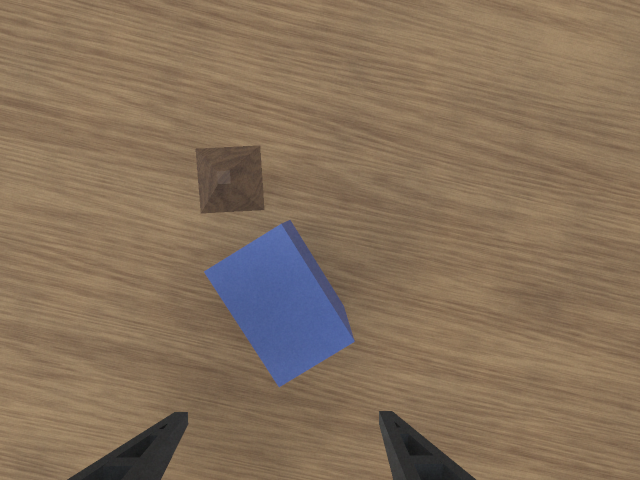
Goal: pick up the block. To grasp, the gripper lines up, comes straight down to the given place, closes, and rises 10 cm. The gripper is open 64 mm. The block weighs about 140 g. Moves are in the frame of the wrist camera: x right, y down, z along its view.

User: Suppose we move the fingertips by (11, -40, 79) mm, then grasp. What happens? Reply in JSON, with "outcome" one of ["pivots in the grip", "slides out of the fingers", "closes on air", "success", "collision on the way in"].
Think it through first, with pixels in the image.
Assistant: Open fingertips: (259, 277) and (377, 277)
Their height above the table: 21 mm
Way in: a finger hits the block at (246, 298).
Answer: {"outcome": "collision on the way in"}
